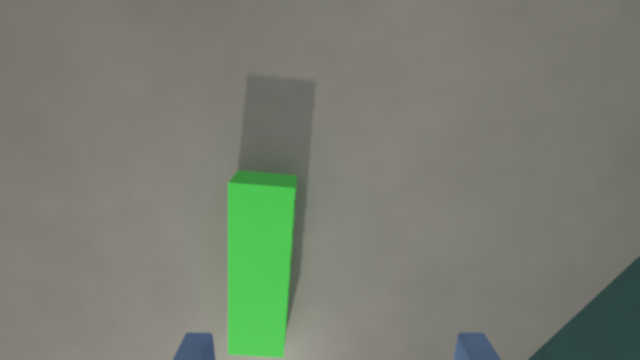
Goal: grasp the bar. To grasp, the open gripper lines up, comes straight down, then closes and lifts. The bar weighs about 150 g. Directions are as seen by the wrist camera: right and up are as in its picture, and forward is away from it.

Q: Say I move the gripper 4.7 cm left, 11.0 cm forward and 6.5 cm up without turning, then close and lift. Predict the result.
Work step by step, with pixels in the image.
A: Open fingertips: (198, 177) and (326, 178)
Their height above the table: 0.5 cm
Way in: clear.
The fingers overlap it by 2.2 cm from their tips.
Width at the pads: 4.3 cm
Once gripped, the pads press on it head-on.
Weight: about 150 g
Center of mass: (261, 267), 6.9 cm horizontally from the middle of where it's gripped
The pads can hold that.
Answer: It's held firmly, and lifts cleanly.

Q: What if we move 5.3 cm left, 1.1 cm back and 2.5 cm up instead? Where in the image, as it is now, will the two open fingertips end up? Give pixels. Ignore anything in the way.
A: (48, 291) and (313, 291)
